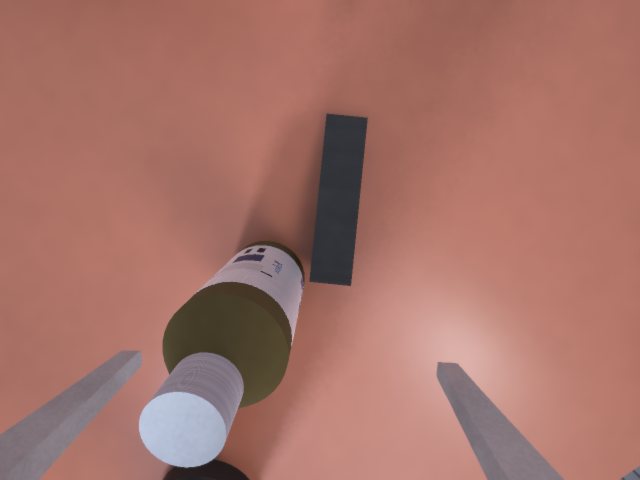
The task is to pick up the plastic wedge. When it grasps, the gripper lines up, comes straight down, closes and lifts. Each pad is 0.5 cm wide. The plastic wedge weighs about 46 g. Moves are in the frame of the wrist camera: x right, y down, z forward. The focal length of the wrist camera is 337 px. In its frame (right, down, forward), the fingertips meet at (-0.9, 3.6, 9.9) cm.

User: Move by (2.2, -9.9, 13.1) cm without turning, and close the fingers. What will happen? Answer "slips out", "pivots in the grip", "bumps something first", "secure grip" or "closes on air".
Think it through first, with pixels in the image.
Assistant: Open fingertips: (275, 146) and (402, 150)
Their height above the table: 0.4 cm
Way in: clear.
The fingers overlap it by 0.5 cm from their tips.
Width at the pads: 2.7 cm
Once gripped, the pads press on it head-on.
Weight: about 46 g
Center of mass: (336, 220), 4.9 cm horizontally from the middle of where it's gripped
The pads can hold that.
Answer: secure grip
